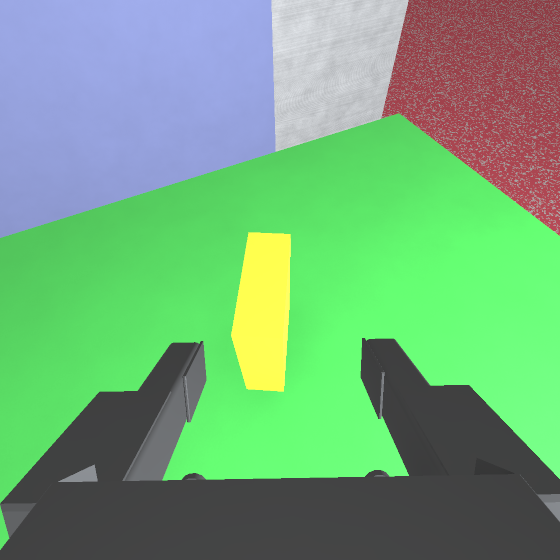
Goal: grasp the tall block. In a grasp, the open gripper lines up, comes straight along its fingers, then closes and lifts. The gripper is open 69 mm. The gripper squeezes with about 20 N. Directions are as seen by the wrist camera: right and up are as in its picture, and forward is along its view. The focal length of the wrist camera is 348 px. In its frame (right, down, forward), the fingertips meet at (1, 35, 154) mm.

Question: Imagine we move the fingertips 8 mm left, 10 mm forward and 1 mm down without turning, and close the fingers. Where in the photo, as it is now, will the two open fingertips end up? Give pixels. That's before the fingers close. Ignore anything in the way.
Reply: (191, 357) and (338, 354)

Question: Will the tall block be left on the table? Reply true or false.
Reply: false

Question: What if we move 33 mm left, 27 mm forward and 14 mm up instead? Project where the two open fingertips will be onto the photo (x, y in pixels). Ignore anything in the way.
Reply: (154, 321) and (286, 318)
